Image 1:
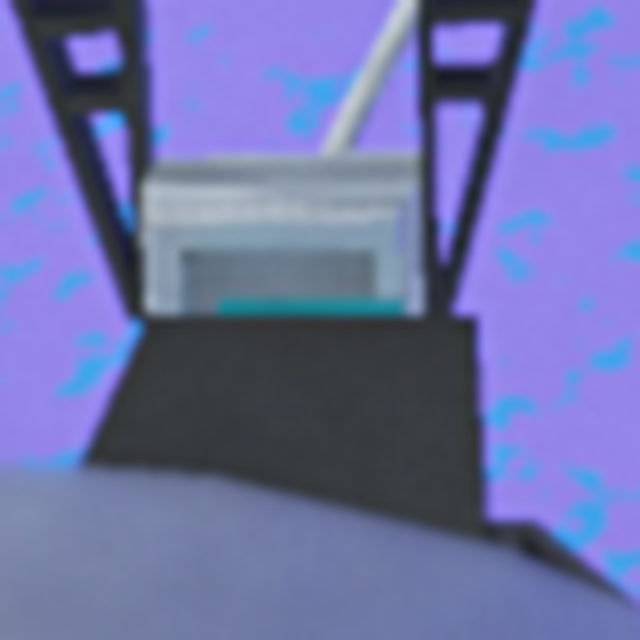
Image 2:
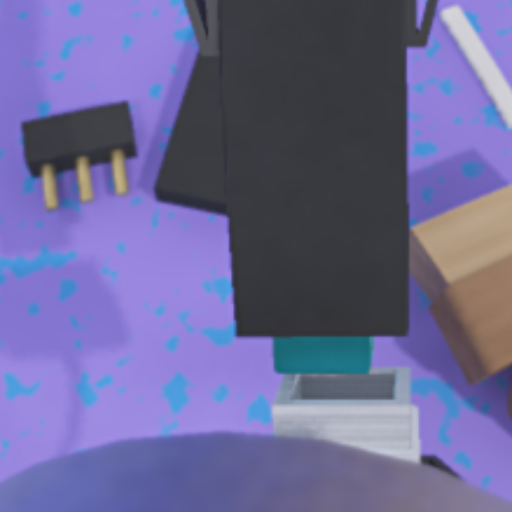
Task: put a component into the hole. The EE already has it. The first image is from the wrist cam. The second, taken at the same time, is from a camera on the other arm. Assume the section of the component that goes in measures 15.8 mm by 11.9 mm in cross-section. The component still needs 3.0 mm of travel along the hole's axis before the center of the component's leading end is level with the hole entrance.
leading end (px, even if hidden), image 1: [315, 361]
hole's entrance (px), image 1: [277, 321]
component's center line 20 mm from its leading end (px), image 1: [302, 432]
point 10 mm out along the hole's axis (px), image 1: [269, 352]
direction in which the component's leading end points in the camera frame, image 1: [0.02, -0.29, 0.96]
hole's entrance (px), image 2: [344, 384]
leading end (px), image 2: [325, 362]
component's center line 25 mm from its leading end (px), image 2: [320, 215]
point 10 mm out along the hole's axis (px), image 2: [342, 327]
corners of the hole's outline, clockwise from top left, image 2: [299, 371], [395, 371], [393, 398], [290, 399]
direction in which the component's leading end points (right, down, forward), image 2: [0.02, 0.92, 0.40]
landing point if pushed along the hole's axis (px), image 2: [326, 378]
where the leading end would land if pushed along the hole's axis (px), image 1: [316, 351]
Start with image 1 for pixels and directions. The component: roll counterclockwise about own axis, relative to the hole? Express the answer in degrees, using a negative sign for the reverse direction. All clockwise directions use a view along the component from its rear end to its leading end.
-1
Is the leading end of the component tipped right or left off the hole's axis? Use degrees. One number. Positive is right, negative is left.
0
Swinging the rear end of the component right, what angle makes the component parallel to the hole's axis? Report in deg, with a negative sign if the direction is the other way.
0
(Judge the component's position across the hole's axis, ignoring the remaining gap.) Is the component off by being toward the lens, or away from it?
Away from the lens, 2.0 mm.
